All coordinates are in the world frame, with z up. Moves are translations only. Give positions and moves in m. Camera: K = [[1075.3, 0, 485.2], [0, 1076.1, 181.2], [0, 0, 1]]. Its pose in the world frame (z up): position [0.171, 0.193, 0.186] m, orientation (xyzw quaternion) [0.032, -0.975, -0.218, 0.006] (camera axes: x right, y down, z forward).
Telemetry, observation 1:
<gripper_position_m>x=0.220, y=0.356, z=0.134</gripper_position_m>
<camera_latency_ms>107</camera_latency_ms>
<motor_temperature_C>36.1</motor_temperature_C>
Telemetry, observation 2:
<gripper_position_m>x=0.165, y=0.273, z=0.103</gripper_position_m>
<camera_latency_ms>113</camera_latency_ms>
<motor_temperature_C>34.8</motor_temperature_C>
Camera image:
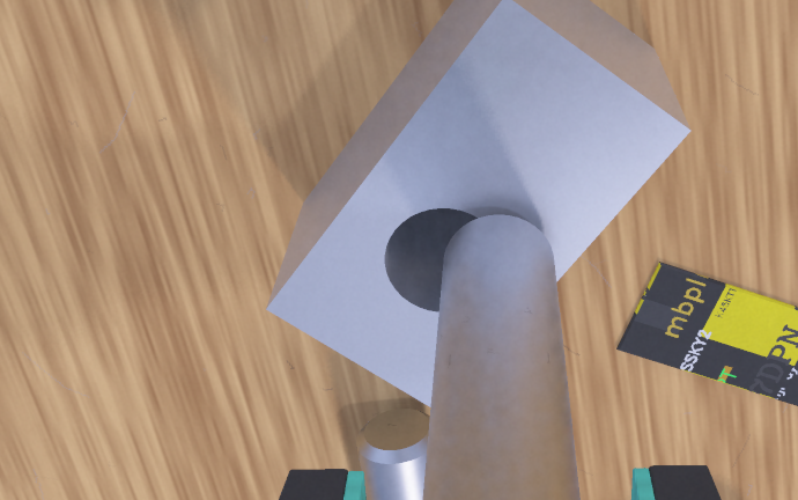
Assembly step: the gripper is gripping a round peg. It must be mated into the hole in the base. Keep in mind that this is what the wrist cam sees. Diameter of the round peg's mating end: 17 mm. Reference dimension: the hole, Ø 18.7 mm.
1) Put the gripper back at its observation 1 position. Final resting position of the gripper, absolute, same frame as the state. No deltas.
x=0.220, y=0.356, z=0.134
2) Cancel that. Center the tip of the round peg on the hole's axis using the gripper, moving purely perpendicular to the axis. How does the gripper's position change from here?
x=0.008, y=0.002, z=0.000
